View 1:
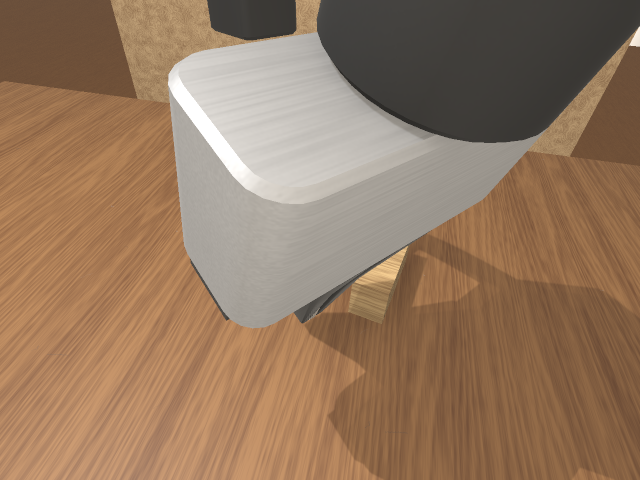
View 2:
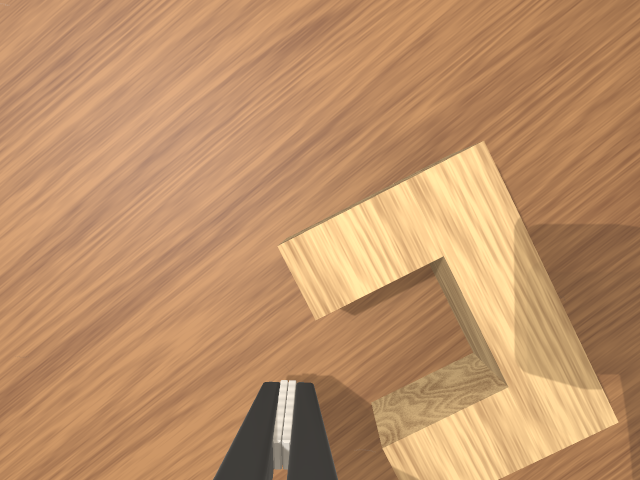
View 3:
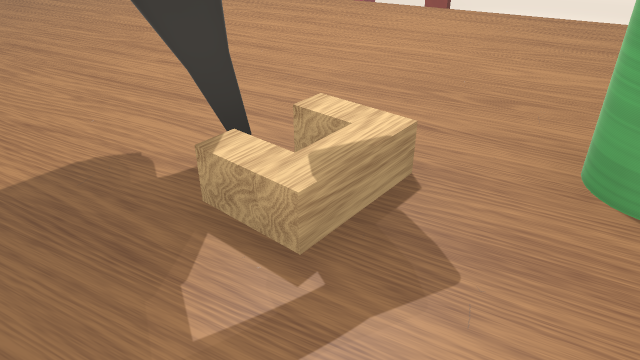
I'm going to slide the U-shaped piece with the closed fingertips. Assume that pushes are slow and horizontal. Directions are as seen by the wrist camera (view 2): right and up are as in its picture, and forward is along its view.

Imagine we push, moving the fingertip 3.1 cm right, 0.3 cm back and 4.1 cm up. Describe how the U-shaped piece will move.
It slides, and turns clockwise by about 15° (seen from above).

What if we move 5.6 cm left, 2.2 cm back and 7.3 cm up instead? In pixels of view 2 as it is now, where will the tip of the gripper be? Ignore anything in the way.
(72, 147)

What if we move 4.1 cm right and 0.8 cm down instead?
(418, 417)

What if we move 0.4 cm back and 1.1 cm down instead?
(287, 431)

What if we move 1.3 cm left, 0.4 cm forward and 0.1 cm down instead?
(248, 391)
